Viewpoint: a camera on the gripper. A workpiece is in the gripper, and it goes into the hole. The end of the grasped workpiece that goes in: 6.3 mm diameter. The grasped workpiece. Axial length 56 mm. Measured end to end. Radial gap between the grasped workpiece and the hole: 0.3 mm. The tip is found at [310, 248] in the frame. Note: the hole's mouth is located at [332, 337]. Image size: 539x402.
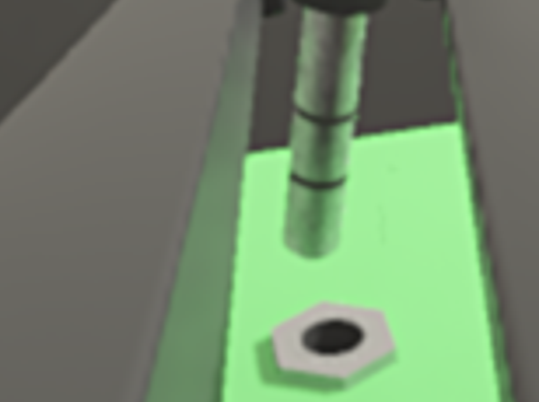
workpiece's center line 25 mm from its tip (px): [332, 36]
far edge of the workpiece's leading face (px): [309, 236]
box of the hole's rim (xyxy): [300, 318, 365, 357]
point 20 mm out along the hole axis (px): [319, 164]
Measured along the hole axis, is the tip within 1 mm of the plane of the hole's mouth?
no
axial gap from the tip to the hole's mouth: 9 mm
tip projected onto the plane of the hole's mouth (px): [316, 328]
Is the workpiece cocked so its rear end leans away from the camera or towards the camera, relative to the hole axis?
towards
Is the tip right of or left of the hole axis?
left
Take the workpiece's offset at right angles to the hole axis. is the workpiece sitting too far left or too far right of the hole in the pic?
too far left
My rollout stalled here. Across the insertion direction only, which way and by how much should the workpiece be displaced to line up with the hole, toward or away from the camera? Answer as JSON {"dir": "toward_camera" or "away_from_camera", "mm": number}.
{"dir": "toward_camera", "mm": 2}
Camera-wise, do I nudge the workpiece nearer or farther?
nearer
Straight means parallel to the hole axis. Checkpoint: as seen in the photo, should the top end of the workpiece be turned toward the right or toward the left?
left
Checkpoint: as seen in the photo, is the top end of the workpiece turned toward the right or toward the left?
right
